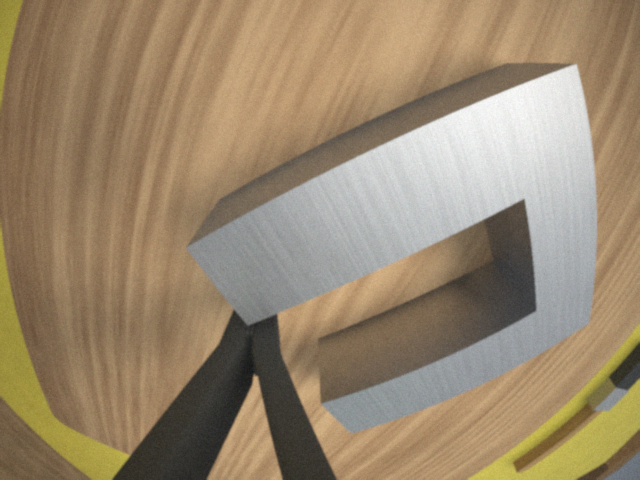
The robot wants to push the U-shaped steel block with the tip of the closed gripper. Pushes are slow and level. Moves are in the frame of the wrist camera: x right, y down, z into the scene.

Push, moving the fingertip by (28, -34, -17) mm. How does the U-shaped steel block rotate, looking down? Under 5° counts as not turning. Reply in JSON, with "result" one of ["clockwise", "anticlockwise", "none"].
{"result": "clockwise"}
